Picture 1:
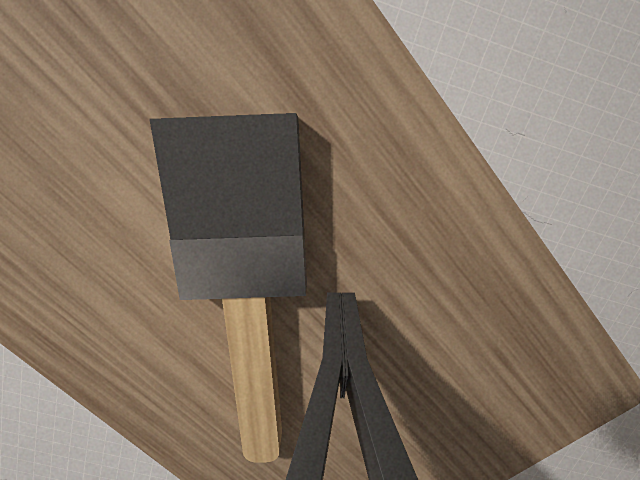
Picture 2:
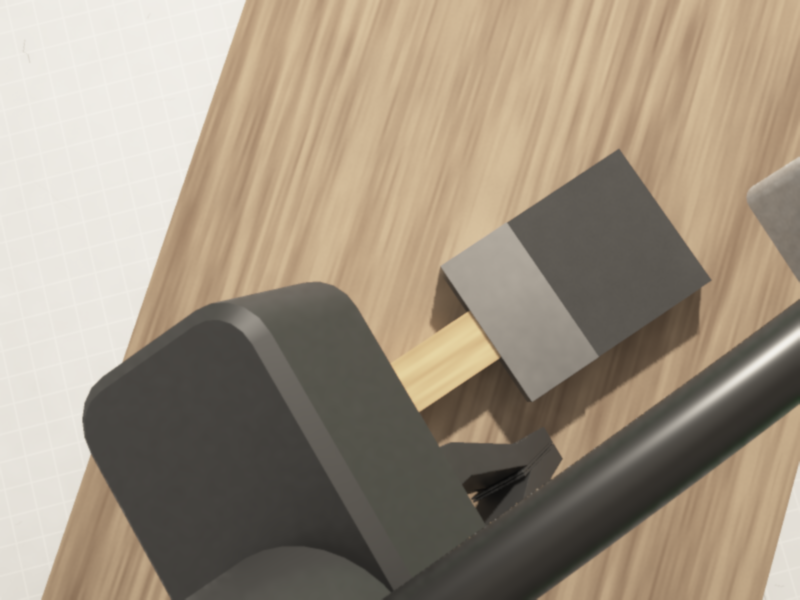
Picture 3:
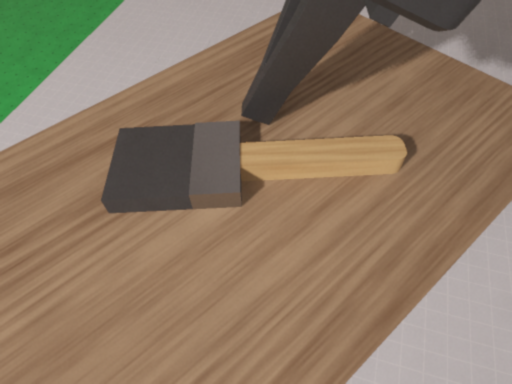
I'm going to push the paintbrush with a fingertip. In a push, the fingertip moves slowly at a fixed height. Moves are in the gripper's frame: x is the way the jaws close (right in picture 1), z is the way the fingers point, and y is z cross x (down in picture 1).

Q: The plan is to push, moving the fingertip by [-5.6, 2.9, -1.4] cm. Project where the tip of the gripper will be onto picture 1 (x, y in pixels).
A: [220, 364]

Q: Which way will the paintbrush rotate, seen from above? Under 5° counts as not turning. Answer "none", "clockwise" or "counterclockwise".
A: clockwise
